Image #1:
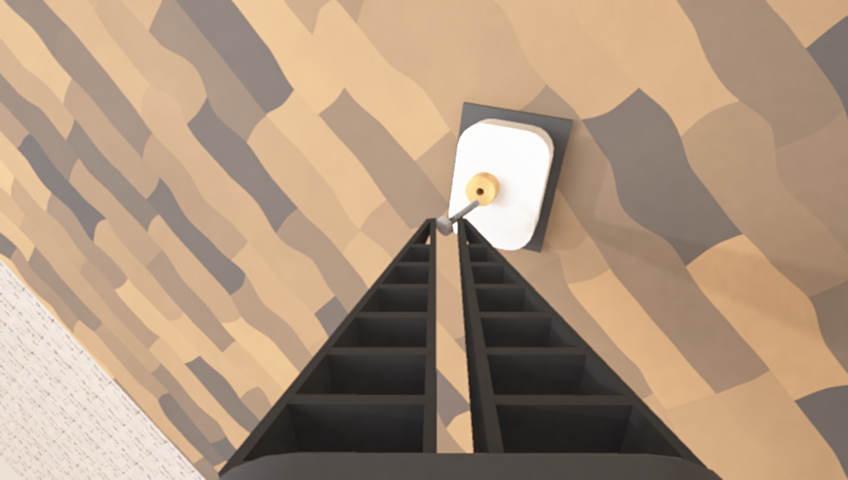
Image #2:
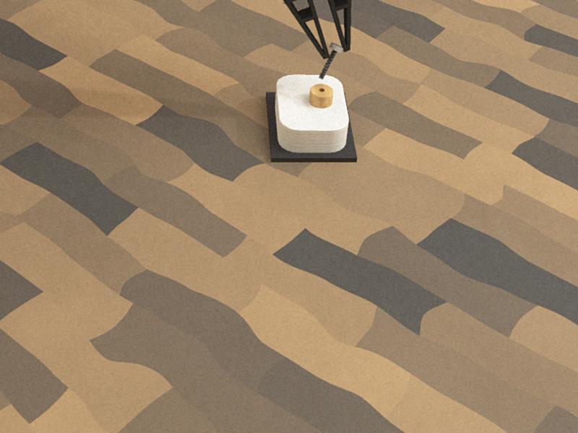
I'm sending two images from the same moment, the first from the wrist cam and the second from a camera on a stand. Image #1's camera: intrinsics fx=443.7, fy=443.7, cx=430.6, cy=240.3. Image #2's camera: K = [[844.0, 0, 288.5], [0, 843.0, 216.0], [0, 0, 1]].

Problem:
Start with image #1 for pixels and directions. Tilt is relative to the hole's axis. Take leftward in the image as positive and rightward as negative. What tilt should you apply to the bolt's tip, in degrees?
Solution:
27°
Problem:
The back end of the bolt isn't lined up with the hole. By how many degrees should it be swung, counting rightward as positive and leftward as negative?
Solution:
+27°
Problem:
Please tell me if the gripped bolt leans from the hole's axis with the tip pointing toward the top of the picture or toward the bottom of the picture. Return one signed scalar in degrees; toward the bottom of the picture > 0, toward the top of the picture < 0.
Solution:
-17
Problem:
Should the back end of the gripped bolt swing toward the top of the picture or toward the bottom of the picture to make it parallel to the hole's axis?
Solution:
up
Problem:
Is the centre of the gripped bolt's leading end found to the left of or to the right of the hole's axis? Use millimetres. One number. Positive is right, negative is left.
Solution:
0.5
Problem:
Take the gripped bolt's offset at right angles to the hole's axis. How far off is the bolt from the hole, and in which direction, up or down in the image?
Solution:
2.6 mm down
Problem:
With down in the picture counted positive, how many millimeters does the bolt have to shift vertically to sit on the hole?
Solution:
-2.6 mm
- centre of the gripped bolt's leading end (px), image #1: (477, 202)
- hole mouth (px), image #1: (479, 191)
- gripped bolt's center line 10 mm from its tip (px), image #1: (459, 215)
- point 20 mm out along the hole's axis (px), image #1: (466, 207)
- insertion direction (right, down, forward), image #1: [0.34, -0.37, 0.86]
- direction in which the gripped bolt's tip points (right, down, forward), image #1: [0.72, -0.53, 0.46]
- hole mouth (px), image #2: (321, 90)
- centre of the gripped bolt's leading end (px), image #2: (320, 78)
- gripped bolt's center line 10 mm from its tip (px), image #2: (329, 61)
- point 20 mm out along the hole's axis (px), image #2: (324, 58)
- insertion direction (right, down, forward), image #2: [-0.05, 0.72, 0.69]
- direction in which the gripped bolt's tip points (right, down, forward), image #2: [-0.44, 0.85, 0.28]
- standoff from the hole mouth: 5.7 mm
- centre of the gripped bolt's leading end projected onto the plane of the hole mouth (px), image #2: (319, 87)
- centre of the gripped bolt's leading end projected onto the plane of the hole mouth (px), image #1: (481, 198)
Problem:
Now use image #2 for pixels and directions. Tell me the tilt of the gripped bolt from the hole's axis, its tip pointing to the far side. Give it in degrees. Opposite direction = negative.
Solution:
-26
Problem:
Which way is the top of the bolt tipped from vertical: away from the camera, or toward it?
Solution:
away
